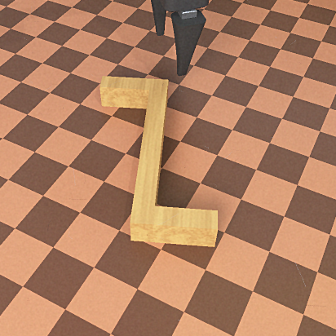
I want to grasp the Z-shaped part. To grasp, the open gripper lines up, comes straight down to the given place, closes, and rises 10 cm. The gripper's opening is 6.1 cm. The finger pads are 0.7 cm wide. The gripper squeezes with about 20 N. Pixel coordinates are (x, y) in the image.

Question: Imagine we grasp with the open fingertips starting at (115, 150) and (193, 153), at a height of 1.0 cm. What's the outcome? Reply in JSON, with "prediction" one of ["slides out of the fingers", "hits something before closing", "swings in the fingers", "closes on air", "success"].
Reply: {"prediction": "success"}
